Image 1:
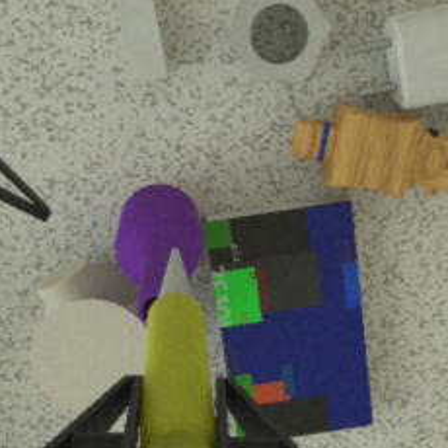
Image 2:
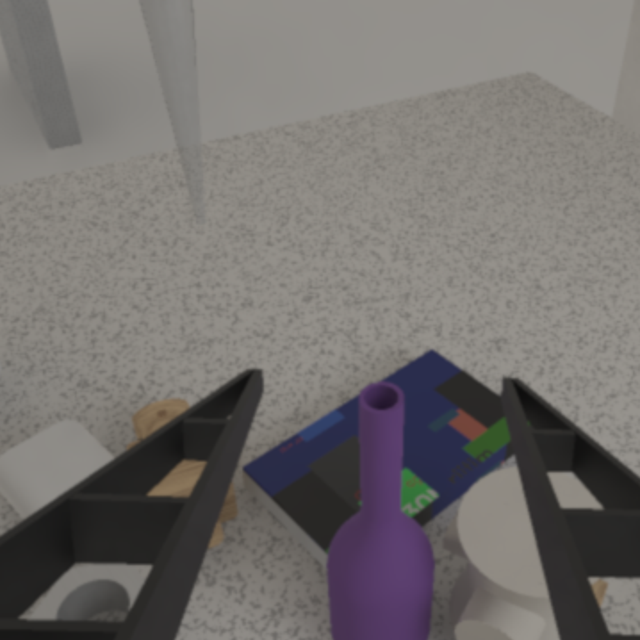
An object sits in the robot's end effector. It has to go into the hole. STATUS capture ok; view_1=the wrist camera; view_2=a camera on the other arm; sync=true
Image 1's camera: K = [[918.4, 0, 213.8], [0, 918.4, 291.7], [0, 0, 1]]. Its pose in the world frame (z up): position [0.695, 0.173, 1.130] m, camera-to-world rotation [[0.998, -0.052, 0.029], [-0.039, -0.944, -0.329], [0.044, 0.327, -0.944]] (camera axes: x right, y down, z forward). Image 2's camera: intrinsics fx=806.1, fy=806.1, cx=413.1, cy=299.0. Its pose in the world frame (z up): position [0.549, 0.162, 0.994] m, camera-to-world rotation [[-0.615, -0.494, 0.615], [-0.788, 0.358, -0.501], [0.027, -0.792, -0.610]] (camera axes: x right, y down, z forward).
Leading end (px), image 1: (175, 251)
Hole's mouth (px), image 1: (155, 310)
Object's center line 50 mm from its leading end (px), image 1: (176, 319)
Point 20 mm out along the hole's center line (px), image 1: (154, 331)
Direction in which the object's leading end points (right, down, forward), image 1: [-0.04, -0.33, 0.94]
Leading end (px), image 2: (201, 222)
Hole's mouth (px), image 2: (381, 397)
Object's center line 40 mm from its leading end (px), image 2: (172, 39)
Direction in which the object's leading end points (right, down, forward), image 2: [-0.03, 0.79, 0.61]
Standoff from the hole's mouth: 69.9 mm
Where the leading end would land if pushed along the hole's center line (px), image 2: (235, 444)
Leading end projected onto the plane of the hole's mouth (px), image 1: (174, 191)

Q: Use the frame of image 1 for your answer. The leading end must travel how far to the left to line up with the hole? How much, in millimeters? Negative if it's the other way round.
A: 5.4

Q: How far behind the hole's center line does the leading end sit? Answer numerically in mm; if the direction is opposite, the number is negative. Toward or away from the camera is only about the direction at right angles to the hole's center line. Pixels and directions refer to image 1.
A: -42.5

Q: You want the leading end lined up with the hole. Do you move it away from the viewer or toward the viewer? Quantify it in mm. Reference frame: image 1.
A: Away, 42.5 mm
